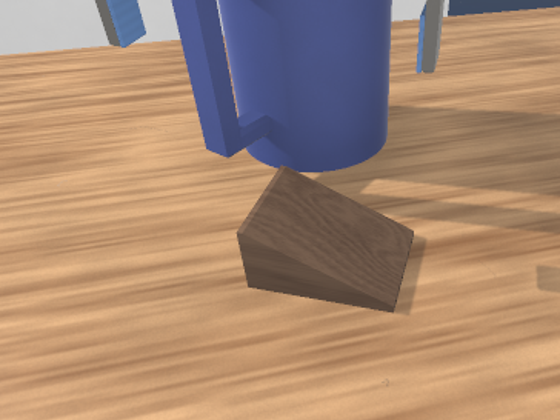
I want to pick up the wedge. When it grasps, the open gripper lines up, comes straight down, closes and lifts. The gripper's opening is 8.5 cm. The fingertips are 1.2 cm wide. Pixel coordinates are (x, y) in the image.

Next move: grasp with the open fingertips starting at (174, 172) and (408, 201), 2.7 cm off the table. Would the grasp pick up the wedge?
No.
